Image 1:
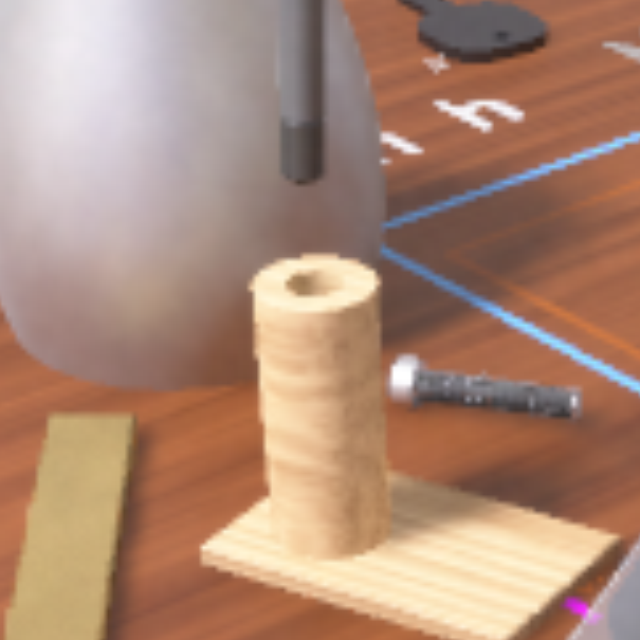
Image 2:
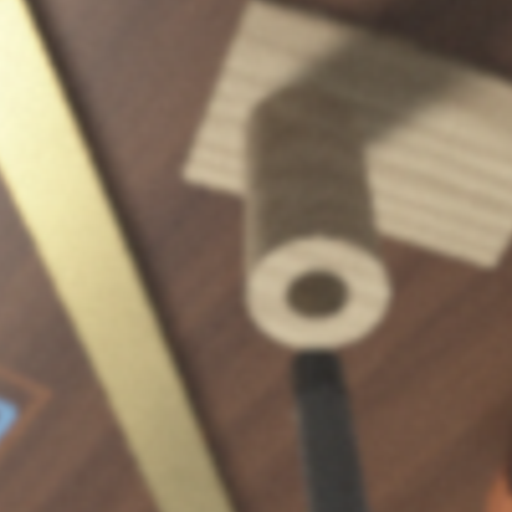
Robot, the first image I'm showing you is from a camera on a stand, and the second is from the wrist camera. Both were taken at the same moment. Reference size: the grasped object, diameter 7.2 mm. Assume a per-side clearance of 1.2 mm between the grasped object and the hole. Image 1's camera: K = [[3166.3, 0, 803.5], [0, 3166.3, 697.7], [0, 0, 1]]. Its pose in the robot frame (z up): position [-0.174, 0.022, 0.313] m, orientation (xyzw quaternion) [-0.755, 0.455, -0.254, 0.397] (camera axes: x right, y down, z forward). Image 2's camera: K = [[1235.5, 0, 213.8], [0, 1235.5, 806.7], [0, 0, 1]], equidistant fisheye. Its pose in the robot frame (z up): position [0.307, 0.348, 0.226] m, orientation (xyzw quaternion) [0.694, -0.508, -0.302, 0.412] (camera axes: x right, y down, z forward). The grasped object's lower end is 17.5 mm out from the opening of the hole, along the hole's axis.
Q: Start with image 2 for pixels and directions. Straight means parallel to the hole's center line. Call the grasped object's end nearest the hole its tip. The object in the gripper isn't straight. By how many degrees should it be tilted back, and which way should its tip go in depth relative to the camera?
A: 5°, tip toward the camera

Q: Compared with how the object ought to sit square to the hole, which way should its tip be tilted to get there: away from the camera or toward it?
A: Toward it

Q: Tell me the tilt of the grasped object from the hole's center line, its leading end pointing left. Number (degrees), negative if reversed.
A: +2

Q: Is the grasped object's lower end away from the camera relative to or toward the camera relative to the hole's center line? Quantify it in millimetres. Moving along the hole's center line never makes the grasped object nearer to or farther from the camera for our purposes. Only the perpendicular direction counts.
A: toward, 2.0 mm

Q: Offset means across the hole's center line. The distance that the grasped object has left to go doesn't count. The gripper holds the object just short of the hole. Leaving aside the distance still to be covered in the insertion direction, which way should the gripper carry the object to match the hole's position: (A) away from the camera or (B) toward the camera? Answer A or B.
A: A

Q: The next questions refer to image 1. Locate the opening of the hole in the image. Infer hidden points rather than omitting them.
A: (314, 283)

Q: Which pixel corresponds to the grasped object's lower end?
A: (302, 178)

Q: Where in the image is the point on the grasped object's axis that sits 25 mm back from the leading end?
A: (301, 25)

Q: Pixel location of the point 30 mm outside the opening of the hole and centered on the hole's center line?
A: (302, 110)

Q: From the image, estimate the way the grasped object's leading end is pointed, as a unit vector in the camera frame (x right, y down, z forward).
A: [-0.07, 0.88, 0.48]

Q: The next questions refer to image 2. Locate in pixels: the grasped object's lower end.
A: (315, 363)

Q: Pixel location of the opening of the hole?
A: (318, 294)

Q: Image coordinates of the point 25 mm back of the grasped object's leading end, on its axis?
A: (334, 485)

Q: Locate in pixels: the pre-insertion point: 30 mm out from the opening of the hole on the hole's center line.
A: (331, 438)

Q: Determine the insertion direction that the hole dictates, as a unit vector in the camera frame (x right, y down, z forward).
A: [0.00, -0.88, 0.48]

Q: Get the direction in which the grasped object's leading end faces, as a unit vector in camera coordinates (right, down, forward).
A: [-0.03, -0.83, 0.56]

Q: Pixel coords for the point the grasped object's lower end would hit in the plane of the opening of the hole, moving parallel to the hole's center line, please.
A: (308, 284)

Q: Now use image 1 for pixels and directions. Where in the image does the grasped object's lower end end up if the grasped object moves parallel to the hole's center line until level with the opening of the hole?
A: (309, 277)

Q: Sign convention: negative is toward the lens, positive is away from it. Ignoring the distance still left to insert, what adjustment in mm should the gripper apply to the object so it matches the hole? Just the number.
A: -2.2
